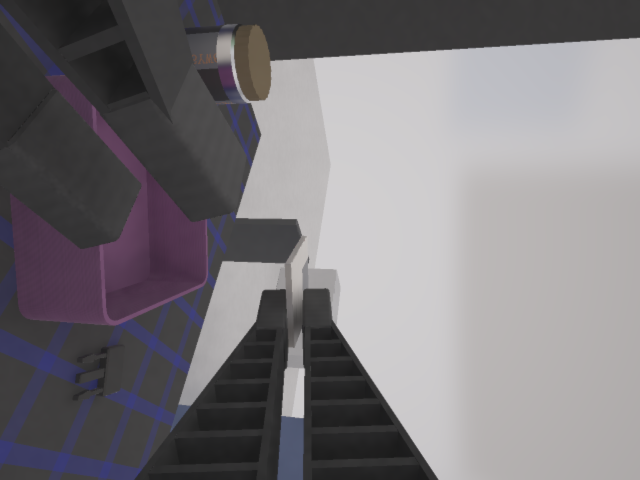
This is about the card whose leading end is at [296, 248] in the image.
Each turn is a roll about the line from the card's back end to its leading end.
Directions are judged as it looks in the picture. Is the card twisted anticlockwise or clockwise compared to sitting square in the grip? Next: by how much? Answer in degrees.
clockwise, 12°
